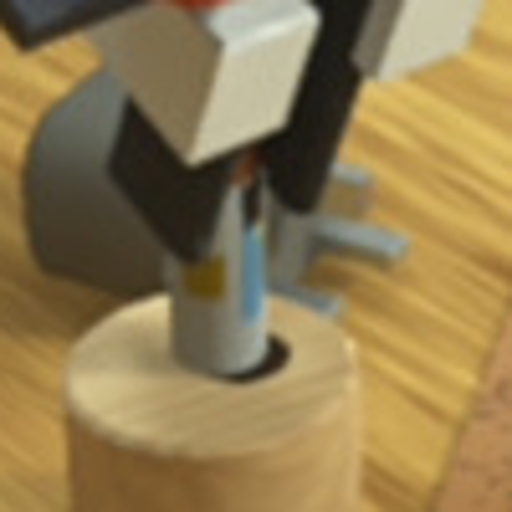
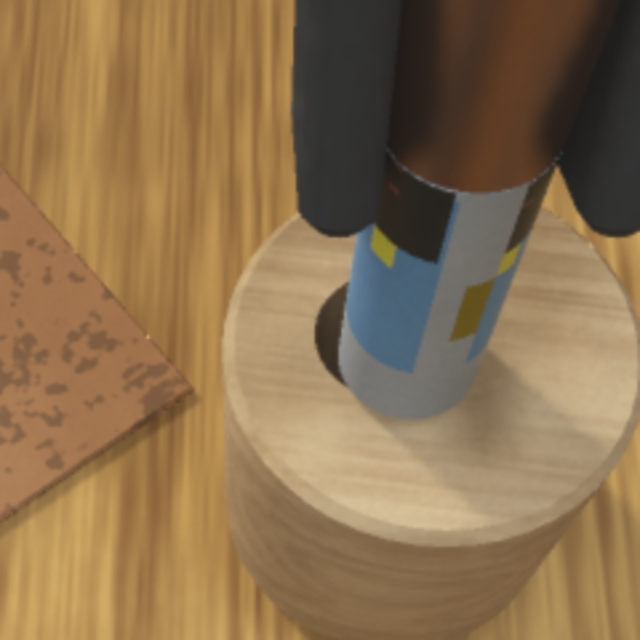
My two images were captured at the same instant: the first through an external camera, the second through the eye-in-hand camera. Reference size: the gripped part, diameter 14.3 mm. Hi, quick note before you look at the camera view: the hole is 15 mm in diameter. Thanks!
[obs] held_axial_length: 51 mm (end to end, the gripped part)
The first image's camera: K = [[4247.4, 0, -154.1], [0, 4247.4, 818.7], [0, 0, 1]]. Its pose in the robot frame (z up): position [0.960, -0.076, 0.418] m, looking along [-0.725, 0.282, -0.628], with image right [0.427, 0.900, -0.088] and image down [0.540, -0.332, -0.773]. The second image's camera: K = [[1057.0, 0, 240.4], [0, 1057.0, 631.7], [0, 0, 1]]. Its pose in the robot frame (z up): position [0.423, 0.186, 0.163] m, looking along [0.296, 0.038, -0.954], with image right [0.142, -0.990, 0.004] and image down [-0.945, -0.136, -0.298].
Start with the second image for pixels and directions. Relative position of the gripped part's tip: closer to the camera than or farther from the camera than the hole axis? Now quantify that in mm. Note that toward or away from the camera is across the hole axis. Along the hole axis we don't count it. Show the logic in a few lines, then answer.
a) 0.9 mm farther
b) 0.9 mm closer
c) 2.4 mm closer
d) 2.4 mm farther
The second image: lower end at (407, 360), hole at (385, 335)
The first image: lower end at (217, 350), hole at (241, 355)
Let g be the gap along the axis, d the offset away from the second image's camera, and s the offset to the right in the second image
s ≈ 2.8 mm
In the second image it looks -1.9 mm out along the axis: 0.56 g + 0.83 d - 0.02 s = -1.9
In the first image it looks 0.9 mm out along the axis: 0.84 g - 0.51 d - 0.2 s = 0.9
Solving: g = 0.3 mm, d = -2.4 mm
Answer: c
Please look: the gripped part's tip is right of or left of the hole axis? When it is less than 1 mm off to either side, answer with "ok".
Right
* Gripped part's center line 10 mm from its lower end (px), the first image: (216, 294)
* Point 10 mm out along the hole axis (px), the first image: (239, 298)
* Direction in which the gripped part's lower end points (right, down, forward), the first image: [0.07, 0.76, 0.64]
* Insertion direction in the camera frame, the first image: [0.09, 0.77, 0.63]
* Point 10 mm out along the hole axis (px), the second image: (400, 275)
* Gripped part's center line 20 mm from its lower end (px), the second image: (442, 227)
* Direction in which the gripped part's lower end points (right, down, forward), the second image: [0.00, 0.32, 0.95]
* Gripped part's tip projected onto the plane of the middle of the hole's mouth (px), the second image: (406, 361)
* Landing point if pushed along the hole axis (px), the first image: (217, 352)
